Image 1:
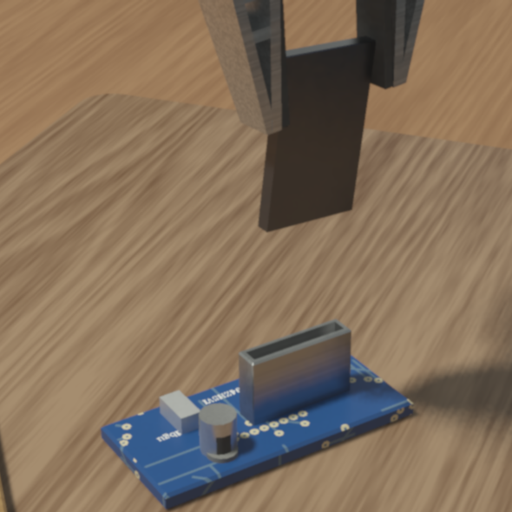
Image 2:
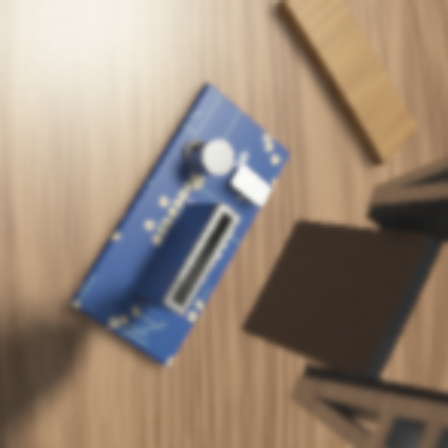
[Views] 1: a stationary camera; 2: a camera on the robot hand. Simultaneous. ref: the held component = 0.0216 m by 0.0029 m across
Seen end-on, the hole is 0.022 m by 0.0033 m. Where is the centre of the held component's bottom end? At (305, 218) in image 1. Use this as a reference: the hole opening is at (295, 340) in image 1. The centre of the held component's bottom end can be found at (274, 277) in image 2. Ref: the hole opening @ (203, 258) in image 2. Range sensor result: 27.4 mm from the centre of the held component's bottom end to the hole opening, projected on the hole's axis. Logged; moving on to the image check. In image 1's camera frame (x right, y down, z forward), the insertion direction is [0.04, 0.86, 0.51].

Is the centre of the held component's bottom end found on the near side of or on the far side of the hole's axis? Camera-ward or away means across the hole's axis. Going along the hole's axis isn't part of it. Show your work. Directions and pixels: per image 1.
Image 1: tip at (305, 218), hole at (295, 340)
Image 2: tip at (274, 277), hole at (203, 258)
Let g be the gap along the axis, d the offset away from image 1's camera, and s the offset to the right in image 1
s ≈ 2.0 mm
In image 1 it looks 23.9 mm out along the axis: 0.85 g + 0.53 d = 23.9
In image 2 it looks 2.1 mm across the axis (down is positive): 0.88 d + 0.47 s = 2.1
Solving: g = 27.3 mm, d = 1.3 mm
Final answer: far side
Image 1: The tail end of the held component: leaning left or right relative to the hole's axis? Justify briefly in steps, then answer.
Tip at (305, 218)
30 mm back along its center line: (323, 74)
If it were straight, that would be at (306, 75)
The difference has a component of 17.4 px right
At about 5.39 px/mm, that's 17.4 / 5.39 = 3.2 mm
Its tail end leans asin(3.2 / 30) = 6° that way, so its tip points left
Final answer: right
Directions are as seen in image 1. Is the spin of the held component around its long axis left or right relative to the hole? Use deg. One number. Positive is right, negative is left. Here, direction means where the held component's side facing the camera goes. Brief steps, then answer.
Across its tip, its midline runs from (262, 230) to (347, 207)
Matched to the hole, that would run from (259, 228) to (350, 209)
So it's rolled about 5° right
Final answer: 5
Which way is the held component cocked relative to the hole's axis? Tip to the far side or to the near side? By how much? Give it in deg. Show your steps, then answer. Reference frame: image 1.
Tip at (305, 218)
30 mm back along its center line: (323, 74)
If it were straight, that would be at (306, 75)
The difference has a component of 1.1 px to the far side
At about 2.01 px/mm, that's 1.1 / 2.01 = 0.5 mm
Its tail end leans asin(0.5 / 30) = 1° that way, so its tip points to the near side
Final answer: 1° to the near side
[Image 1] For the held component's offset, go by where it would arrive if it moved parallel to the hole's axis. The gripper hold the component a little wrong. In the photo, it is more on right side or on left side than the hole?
Right side
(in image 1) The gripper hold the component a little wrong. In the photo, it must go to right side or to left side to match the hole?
Left side
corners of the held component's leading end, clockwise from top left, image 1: (257, 227), (342, 204), (352, 210), (266, 233)
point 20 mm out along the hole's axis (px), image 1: (295, 255)
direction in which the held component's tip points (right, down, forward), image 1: [-0.07, 0.86, 0.50]
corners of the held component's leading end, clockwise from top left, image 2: (296, 218), (308, 227), (252, 336), (239, 329)
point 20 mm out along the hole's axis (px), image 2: (257, 263)
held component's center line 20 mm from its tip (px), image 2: (339, 294)
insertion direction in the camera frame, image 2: [-0.38, -0.03, 0.92]
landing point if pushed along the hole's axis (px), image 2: (197, 268)
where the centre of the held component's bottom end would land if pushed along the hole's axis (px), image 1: (305, 336)
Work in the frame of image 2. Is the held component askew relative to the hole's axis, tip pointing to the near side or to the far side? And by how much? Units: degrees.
5° to the far side
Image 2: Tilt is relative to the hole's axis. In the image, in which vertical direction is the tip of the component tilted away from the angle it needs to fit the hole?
Up
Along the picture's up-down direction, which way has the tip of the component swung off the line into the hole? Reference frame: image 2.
Upward
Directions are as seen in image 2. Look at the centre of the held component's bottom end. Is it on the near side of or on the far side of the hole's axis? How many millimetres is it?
1.1 mm to the near side
